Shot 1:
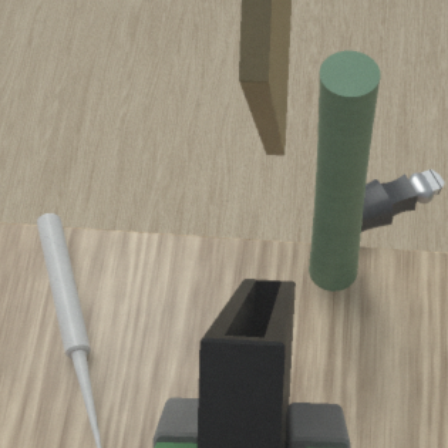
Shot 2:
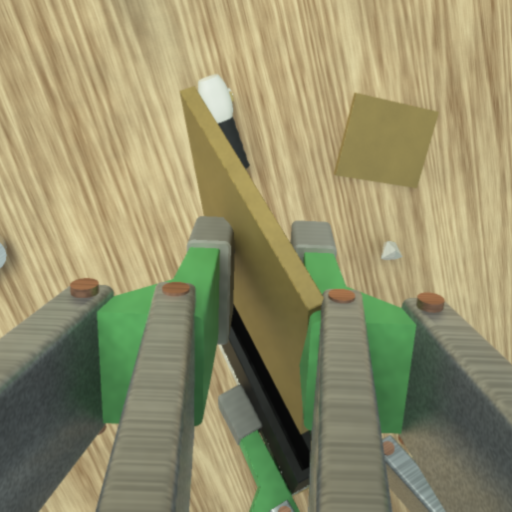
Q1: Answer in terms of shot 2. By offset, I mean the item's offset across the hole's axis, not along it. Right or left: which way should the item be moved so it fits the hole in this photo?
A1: right

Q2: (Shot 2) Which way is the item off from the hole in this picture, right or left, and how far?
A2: Left, 2.6 mm

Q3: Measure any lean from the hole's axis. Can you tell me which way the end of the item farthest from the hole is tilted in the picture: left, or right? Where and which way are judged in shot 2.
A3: Left

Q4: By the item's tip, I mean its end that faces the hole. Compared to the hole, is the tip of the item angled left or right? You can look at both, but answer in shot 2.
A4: Right.

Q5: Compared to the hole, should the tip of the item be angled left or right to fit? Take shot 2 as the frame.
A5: Left.

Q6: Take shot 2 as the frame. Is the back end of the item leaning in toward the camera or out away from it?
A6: away

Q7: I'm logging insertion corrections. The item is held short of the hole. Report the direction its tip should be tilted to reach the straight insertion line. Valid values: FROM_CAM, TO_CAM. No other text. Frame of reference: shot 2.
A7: FROM_CAM

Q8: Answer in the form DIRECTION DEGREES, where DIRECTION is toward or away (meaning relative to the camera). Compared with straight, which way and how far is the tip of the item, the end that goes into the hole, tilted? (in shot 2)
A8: toward 5

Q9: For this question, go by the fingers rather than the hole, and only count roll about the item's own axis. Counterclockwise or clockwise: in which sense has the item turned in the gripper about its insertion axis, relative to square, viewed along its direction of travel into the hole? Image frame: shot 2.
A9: Counterclockwise

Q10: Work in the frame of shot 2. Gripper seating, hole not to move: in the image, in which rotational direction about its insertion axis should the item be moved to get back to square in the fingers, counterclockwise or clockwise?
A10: Clockwise

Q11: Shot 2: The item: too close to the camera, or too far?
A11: Too far

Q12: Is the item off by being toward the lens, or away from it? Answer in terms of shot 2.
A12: Away from the lens, 4.2 mm.
